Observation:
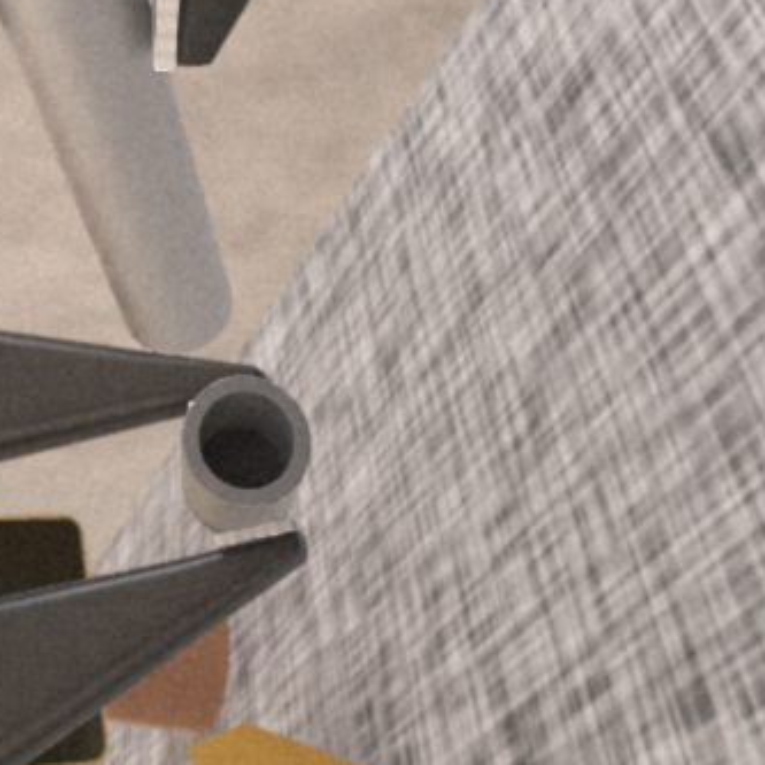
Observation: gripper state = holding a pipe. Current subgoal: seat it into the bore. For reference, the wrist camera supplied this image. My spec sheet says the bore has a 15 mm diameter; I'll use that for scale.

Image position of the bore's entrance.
(246, 439)
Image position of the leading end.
(176, 303)
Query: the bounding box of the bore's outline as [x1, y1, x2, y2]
[198, 391, 294, 489]
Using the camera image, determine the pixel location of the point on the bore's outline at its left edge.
(198, 440)
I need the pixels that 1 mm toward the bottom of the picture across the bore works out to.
6.6
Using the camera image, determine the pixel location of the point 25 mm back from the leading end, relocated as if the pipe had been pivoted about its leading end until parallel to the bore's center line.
(176, 232)
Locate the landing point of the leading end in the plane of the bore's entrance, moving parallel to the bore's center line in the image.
(177, 408)
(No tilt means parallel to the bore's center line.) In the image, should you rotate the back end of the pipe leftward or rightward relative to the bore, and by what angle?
Rightward, 9°
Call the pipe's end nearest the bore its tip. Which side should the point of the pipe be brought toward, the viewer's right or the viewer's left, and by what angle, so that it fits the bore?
The viewer's left, 9°
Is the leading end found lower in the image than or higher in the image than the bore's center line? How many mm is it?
5 mm higher
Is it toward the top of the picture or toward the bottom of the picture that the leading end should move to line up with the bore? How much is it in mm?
5 mm down
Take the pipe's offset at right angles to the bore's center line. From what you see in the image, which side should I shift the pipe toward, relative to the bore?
The right
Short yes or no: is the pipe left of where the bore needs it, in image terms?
Yes
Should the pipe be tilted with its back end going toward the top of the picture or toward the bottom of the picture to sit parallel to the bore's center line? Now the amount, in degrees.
12 degrees down
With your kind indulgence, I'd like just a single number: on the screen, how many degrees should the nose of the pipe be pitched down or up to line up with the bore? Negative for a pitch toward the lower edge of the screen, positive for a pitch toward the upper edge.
+12°
